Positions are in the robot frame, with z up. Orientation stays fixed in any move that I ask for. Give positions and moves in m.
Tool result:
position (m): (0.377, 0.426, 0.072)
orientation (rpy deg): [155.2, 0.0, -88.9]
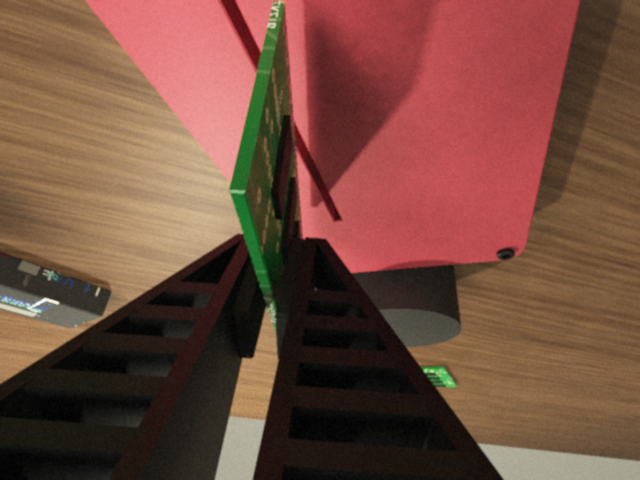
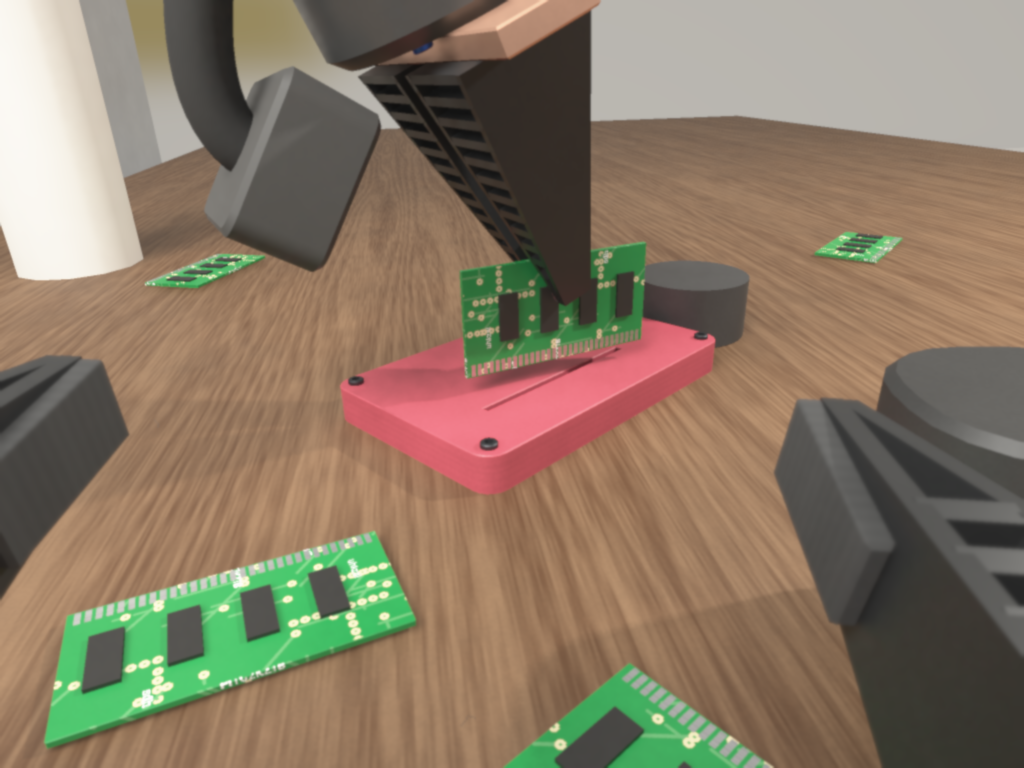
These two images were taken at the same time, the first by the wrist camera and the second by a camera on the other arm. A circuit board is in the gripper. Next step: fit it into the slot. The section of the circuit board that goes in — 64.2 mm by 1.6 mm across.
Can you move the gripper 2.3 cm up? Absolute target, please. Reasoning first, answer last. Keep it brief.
Now at (0.377, 0.426, 0.072)
Move by (0.000, 0.000, 0.023)
x: 0.377 + 0.000 = 0.377
y: 0.426 + 0.000 = 0.426
z: 0.072 + 0.023 = 0.095
=> (0.377, 0.426, 0.095)

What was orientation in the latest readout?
[155.2, 0.0, -88.9]

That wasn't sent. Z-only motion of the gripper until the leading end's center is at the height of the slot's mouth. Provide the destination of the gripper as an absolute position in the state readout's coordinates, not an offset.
(0.377, 0.426, 0.066)
